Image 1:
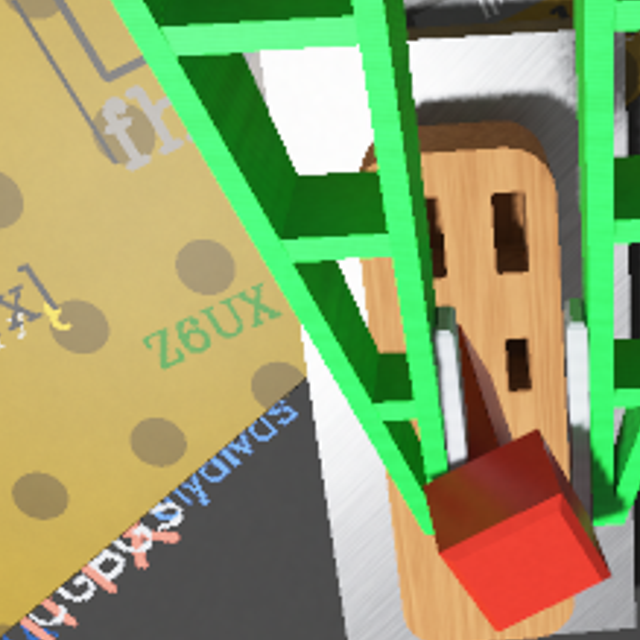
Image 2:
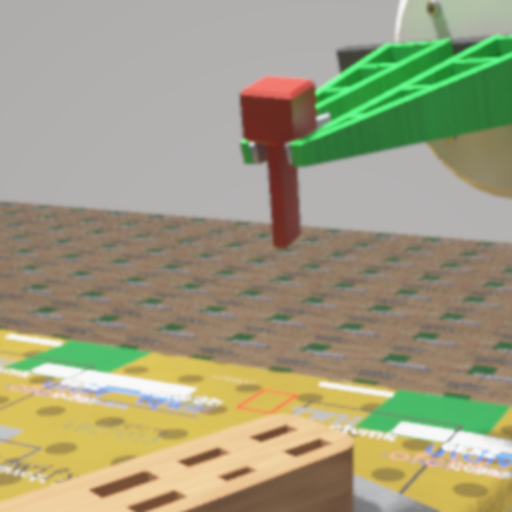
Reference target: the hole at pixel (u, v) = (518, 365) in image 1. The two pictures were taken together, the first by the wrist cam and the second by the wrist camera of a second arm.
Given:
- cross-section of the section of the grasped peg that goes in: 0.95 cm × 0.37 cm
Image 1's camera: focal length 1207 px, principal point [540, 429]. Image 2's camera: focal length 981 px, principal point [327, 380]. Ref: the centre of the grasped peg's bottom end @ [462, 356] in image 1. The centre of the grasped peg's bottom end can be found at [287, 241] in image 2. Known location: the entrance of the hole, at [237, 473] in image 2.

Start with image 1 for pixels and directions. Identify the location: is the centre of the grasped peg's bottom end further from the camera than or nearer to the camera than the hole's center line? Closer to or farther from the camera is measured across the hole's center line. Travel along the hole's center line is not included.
Nearer
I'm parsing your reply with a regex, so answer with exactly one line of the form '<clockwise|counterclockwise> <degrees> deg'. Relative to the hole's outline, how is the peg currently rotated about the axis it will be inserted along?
counterclockwise 23 deg
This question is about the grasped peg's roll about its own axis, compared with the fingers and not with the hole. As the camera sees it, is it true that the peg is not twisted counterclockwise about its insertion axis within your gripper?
No
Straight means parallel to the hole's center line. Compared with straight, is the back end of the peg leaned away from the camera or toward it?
Away from the camera
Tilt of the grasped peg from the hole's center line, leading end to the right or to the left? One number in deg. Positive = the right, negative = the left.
-8
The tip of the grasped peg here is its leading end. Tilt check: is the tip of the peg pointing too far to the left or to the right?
left
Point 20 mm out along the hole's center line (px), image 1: [526, 415]
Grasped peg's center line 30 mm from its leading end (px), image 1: [510, 509]
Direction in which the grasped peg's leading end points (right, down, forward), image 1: [-0.22, -0.59, 0.78]
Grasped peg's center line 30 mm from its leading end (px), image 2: [280, 125]
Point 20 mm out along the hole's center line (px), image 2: [235, 397]
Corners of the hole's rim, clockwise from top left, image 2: [216, 476], [247, 465], [258, 469], [226, 481]
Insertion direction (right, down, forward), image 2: [0.00, 0.95, 0.32]
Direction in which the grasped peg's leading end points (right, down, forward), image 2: [0.04, 0.85, 0.53]
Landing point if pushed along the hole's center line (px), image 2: [289, 437]
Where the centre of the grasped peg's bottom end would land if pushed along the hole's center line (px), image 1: [457, 229]
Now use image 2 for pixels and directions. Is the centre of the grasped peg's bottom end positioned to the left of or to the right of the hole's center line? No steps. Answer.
Right
